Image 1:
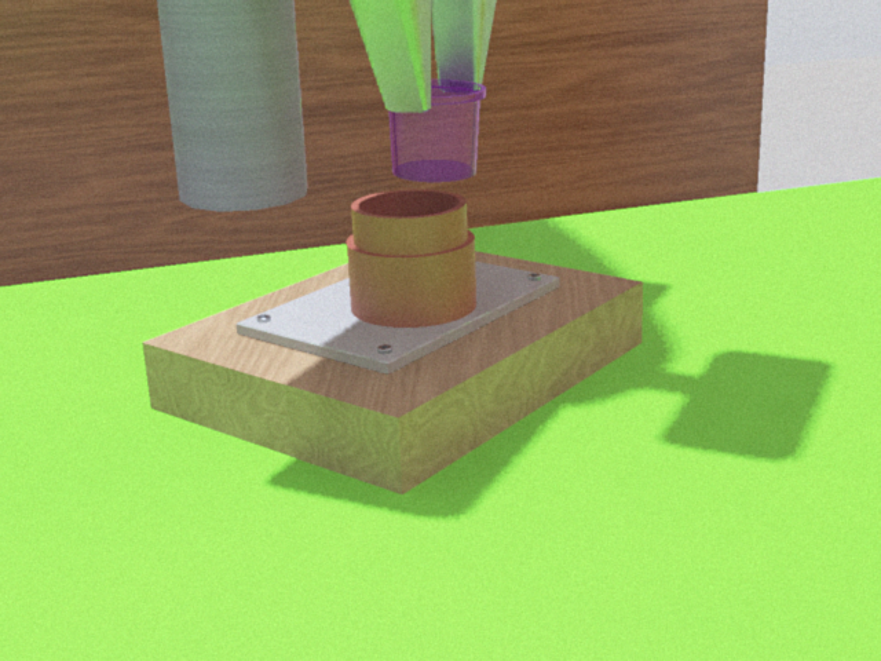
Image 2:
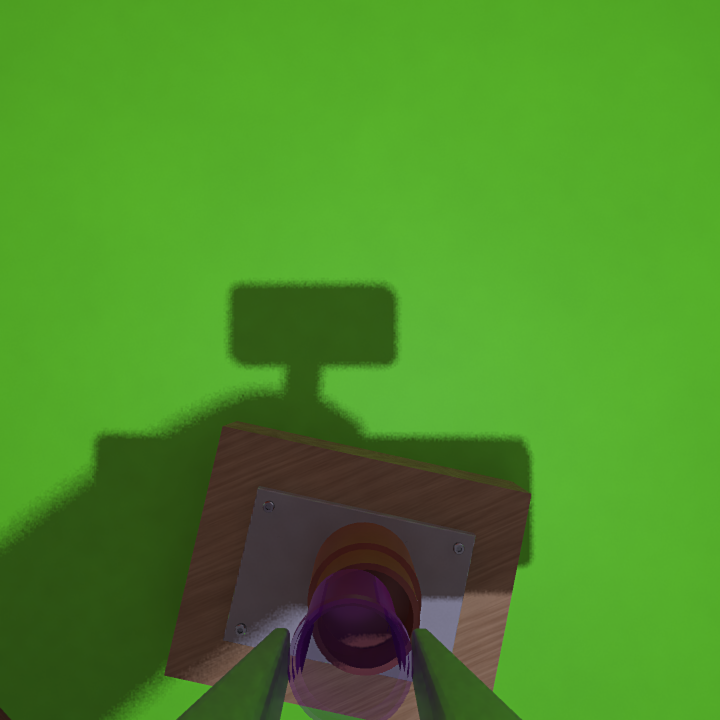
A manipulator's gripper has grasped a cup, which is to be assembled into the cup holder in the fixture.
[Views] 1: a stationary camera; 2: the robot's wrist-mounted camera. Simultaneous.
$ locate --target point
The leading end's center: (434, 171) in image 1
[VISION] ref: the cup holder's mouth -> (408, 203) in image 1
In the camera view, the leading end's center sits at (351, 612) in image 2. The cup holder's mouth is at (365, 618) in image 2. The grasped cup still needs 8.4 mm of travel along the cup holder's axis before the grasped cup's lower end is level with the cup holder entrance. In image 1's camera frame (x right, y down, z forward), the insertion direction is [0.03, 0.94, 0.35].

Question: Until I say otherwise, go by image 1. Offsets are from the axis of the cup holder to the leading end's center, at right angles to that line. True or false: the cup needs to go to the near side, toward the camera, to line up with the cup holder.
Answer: True
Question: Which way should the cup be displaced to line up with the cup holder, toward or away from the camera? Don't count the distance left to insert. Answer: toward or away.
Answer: toward
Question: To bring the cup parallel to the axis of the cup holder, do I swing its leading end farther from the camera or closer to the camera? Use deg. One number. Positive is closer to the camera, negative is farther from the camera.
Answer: 0.9
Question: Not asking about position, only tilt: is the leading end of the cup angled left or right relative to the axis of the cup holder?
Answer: Left
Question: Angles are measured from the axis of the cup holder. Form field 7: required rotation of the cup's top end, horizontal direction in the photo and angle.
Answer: Left, 2.0°
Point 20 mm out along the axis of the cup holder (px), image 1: (405, 131)
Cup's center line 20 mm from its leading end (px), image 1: (434, 99)
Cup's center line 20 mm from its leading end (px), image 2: (350, 656)
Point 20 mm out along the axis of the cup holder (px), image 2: (367, 664)
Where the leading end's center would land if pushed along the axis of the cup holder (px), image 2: (351, 597)
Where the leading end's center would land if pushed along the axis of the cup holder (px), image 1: (435, 201)
